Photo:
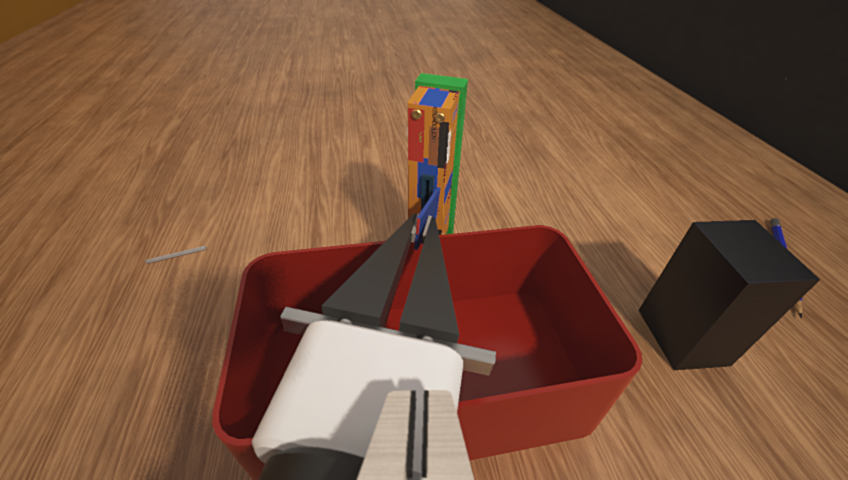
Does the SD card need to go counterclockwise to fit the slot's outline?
Yes
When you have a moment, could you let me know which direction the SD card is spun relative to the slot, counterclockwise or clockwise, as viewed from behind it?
Clockwise
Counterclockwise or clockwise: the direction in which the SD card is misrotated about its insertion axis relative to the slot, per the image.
clockwise
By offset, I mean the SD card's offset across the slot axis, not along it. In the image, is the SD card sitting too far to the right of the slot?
Yes
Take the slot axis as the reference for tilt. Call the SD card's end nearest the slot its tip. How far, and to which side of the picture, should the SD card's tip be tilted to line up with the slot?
7° to the left
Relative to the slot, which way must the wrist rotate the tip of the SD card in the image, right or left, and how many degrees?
Left, 7 degrees
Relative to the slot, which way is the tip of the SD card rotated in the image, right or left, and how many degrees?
Right, 7 degrees
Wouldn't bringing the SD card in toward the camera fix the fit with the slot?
No
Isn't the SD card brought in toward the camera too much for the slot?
Yes
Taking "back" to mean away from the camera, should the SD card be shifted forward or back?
back
